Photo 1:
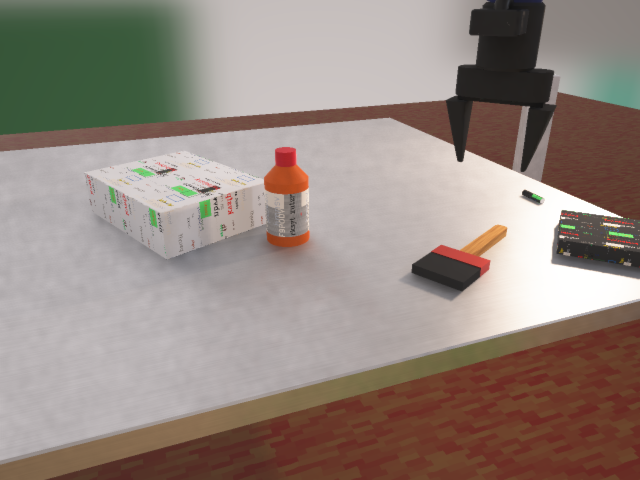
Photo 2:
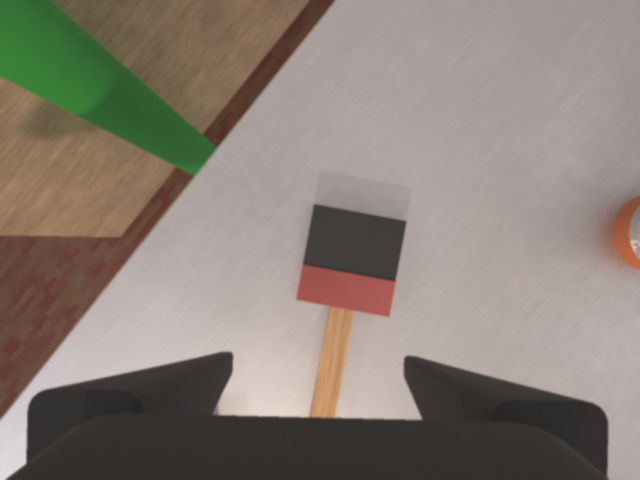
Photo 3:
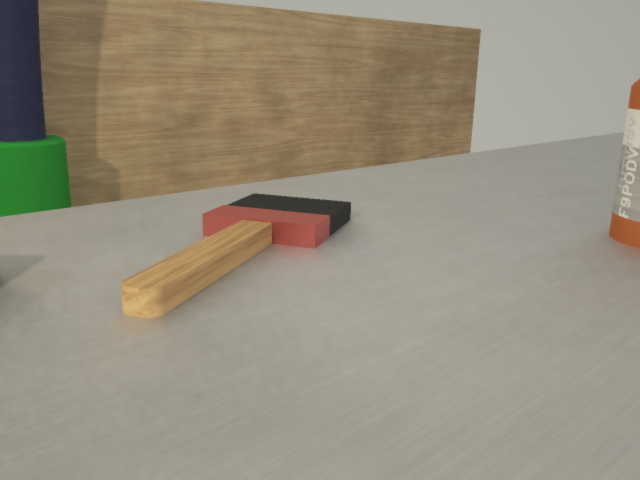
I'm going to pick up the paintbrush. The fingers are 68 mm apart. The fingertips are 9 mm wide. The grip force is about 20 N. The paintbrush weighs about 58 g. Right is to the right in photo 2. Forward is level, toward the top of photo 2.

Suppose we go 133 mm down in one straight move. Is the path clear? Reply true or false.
false
